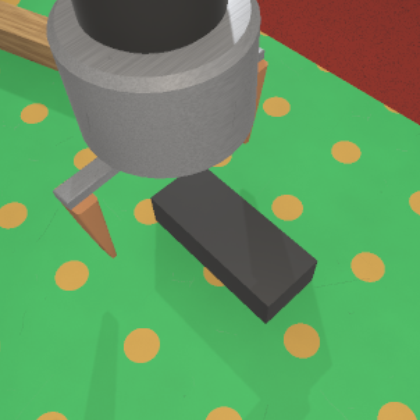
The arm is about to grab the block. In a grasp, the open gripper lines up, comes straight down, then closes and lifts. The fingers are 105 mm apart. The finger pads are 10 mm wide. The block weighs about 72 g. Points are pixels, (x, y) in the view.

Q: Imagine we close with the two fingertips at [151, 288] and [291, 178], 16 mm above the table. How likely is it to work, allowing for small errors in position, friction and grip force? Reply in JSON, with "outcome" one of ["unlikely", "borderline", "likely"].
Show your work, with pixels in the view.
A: Way in: clear.
The fingers overlap it by 8 mm from their tips.
Width at the pads: 36 mm
Once gripped, the pads press on it head-on.
Weight: about 72 g
Center of mass: [230, 239], 5 mm horizontally from the middle of where it's gripped
The pads can hold that.
Answer: {"outcome": "likely"}
